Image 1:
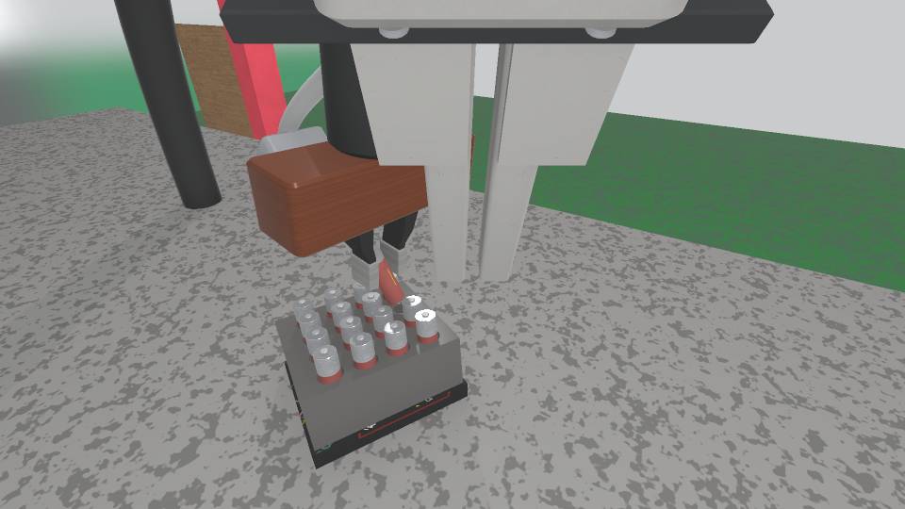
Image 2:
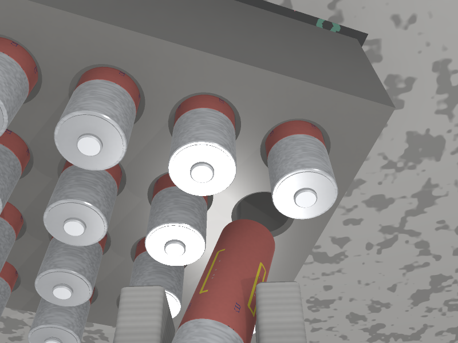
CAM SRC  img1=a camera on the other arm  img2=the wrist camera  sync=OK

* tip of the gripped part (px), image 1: (396, 299)
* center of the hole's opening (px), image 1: (402, 307)
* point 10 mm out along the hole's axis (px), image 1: (400, 296)
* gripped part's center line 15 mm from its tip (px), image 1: (387, 283)
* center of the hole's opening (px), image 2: (263, 216)
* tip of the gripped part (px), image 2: (247, 242)
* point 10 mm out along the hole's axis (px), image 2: (265, 242)
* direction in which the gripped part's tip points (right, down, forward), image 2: [0.23, -0.43, 0.87]
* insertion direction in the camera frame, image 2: [-0.01, -0.60, 0.80]
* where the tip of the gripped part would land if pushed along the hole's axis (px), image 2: (246, 216)
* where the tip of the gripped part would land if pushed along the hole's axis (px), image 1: (397, 309)

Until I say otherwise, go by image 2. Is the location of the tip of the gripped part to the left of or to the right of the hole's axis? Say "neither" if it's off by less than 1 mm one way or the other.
left

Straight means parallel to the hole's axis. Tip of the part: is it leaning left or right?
Right.

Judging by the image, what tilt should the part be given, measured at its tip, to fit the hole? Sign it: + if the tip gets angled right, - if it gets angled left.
-12.8°

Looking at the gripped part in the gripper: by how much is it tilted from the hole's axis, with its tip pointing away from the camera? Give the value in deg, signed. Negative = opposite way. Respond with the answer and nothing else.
11.9

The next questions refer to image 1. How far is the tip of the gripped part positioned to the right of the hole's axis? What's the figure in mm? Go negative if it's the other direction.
-4

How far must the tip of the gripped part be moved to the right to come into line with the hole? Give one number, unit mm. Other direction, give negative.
4
